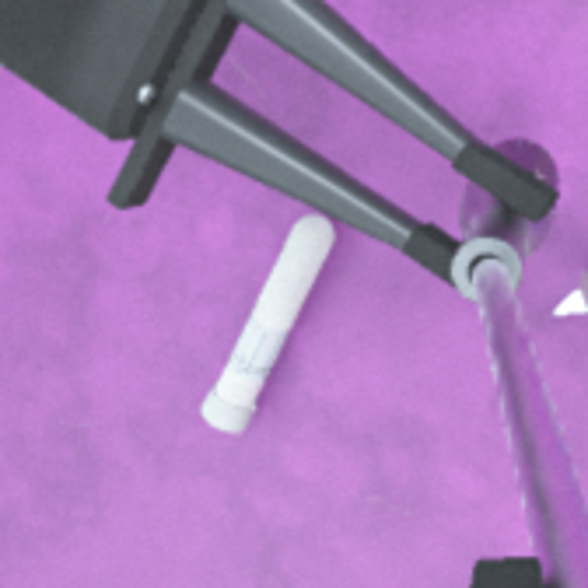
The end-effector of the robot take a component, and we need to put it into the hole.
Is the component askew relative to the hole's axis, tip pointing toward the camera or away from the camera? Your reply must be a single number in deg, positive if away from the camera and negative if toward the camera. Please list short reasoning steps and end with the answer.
Tip at [490, 276]
50 mm back along its center line: [509, 345]
If it were straight, that would be at [467, 349]
The difference has a component of 15.4 px toward the camera
At about 5.2 px/mm, that's 15.4 / 5.2 = 3.0 mm
Its back end leans asin(3.0 / 50) = 3° that way, so its tip points away from the camera
So: +3
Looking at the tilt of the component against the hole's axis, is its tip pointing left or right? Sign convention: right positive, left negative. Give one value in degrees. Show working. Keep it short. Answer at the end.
Tip at [490, 276]
50 mm back along its center line: [509, 345]
If it were straight, that would be at [467, 349]
The difference has a component of 38.9 px right
At about 5.5 px/mm, that's 38.9 / 5.5 = 7.1 mm
Its back end leans asin(7.1 / 50) = 8° that way, so its tip points left
So: -8
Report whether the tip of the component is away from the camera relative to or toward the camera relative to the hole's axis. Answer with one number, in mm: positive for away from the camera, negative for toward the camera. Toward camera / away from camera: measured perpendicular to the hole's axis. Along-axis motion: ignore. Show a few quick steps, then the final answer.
Tip at [490, 276], hole at [486, 271]
Gap along the axis ≈ 4.6 mm
Pushed straight in, it lands at [492, 271]
Its miss has a component of 2.3 px toward the camera
Scale that way ≈ 4.31 px/mm
Offset = 2.3 / 4.31 = 0.5 mm
So: -0.5
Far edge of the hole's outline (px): [480, 289]
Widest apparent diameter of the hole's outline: 39 px
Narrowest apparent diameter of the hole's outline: 37 px
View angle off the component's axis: 15°
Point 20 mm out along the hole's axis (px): [478, 296]
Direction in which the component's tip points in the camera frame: [-0.06, -0.27, 0.96]
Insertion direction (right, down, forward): [0.10, -0.28, 0.95]
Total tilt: 9°
